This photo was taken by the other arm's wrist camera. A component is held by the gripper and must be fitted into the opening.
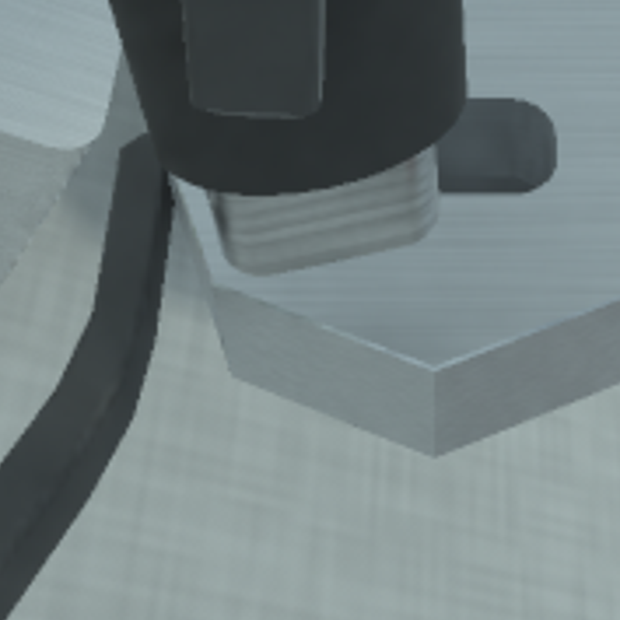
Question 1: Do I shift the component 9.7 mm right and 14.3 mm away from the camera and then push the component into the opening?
No. Swing the component's tail end 3° right and 3° toward the camera, pivoting on its leading end. Twist it 13° clockwise, as seen from its tail end. Then make that move, and push it straight in.
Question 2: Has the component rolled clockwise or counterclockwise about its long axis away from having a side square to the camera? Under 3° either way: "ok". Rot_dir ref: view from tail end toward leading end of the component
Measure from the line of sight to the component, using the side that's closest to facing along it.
ok
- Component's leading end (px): (329, 219)
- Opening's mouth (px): (450, 145)
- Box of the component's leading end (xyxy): [224, 165, 435, 276]
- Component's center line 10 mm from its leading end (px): (314, 132)
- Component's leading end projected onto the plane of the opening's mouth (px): (337, 299)
